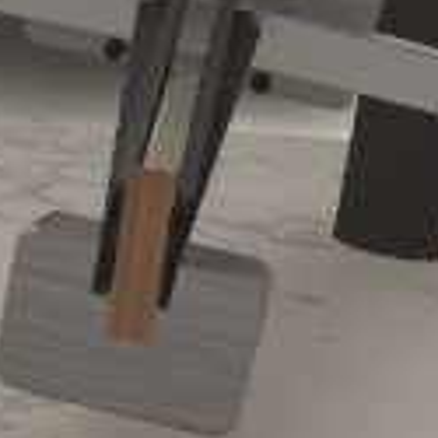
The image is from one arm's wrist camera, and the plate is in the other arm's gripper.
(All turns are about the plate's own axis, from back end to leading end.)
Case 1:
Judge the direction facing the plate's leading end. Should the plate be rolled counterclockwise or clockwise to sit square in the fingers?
Clockwise
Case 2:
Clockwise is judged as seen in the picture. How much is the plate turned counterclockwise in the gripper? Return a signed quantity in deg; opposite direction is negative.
5
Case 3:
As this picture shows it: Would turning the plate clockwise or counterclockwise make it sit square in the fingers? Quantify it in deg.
5 degrees clockwise
